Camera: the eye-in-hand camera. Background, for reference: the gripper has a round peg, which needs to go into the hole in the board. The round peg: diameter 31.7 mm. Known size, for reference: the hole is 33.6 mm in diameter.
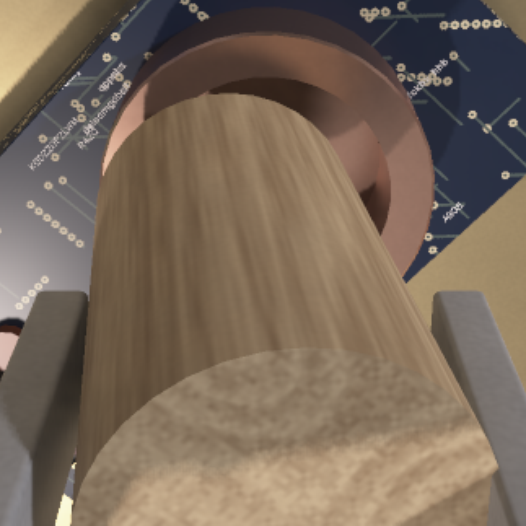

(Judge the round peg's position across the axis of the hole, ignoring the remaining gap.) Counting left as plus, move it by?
-5 mm

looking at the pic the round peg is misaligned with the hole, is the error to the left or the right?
to the left

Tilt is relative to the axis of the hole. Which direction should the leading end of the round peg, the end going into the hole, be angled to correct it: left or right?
right

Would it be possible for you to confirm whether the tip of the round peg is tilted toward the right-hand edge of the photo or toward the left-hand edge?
It is tilted toward the left-hand edge.

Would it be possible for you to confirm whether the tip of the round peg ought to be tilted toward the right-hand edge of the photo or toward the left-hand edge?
It ought to be tilted toward the right-hand edge.

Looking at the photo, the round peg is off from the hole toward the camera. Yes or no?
Yes

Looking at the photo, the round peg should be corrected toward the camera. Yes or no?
No
